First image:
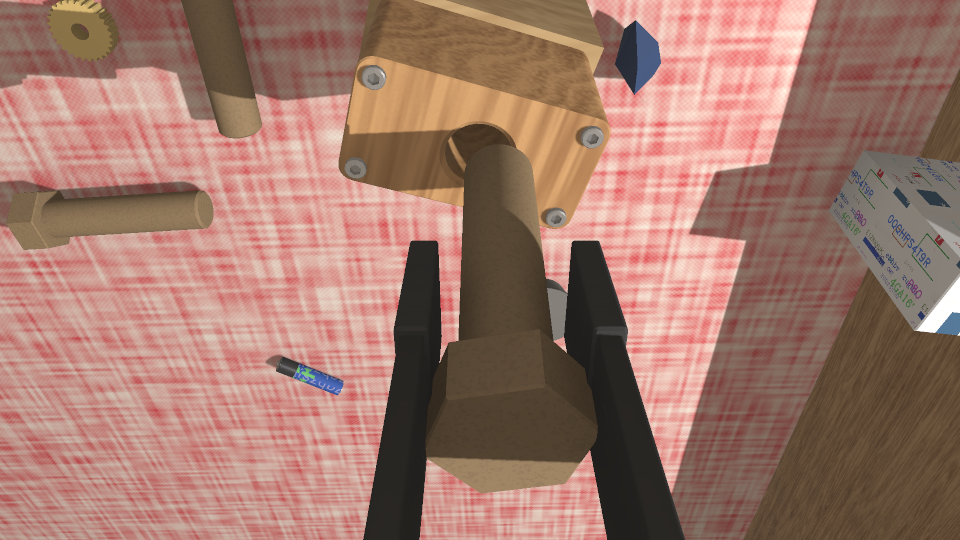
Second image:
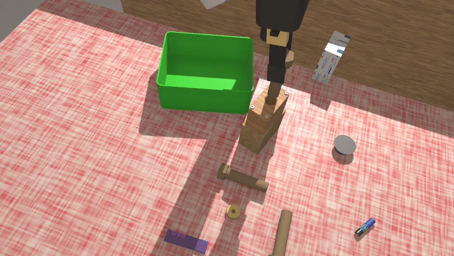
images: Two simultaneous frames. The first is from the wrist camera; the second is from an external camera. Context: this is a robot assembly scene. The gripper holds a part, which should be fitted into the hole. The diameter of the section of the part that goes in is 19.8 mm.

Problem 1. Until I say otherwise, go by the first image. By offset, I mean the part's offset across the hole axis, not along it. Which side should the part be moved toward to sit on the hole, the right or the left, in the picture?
left
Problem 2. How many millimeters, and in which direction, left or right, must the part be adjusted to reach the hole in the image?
6 mm, left
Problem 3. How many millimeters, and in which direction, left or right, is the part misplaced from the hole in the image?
6 mm, right
